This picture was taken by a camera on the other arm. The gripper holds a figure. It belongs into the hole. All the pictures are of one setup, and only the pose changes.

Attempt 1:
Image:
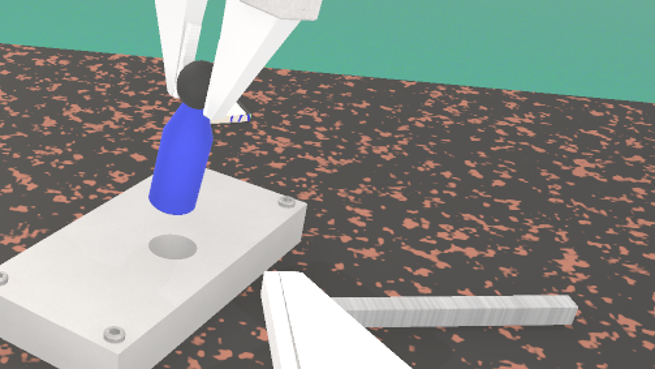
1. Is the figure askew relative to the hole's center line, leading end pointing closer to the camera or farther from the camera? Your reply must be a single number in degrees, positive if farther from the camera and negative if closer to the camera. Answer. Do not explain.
6.6

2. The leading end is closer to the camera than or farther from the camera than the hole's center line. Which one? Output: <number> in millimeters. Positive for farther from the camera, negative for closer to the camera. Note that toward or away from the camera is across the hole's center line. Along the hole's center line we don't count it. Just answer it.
-1

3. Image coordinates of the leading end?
[171, 201]

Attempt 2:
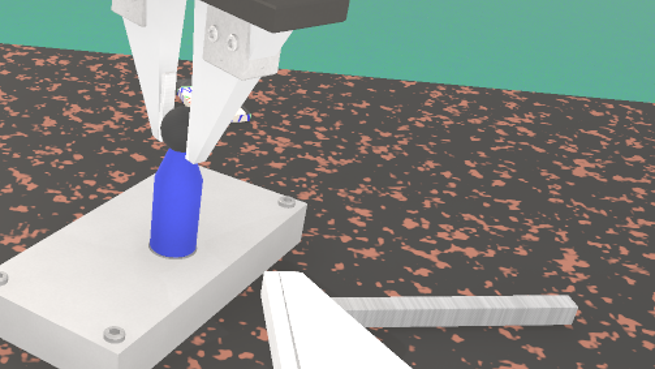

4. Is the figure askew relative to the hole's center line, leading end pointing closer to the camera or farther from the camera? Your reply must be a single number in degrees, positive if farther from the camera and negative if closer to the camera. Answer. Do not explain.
0.0

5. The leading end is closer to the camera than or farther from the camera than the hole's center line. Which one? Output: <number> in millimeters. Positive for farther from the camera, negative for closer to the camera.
0

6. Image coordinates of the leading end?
[172, 246]
